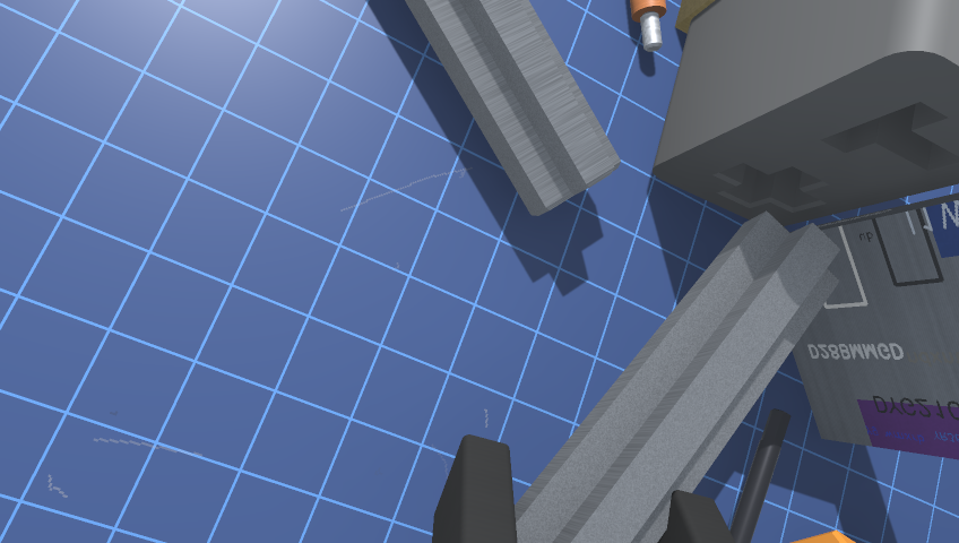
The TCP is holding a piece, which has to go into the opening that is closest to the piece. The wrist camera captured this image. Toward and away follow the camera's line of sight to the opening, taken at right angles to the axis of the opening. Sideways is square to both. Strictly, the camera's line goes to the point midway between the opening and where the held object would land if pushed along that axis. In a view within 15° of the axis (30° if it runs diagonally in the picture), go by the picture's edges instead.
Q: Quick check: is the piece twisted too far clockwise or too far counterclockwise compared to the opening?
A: counterclockwise

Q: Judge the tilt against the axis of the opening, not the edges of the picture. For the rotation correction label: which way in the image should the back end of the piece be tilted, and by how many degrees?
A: Right, 19°

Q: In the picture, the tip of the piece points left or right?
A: right

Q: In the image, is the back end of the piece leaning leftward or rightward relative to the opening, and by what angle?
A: Leftward, 19°

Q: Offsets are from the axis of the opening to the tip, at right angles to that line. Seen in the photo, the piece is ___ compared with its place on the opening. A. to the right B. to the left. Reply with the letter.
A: A

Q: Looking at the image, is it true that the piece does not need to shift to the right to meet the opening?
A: Yes

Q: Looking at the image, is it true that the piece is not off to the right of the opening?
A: No

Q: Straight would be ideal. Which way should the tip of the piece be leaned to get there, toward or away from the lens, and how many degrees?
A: Toward the lens, 20°
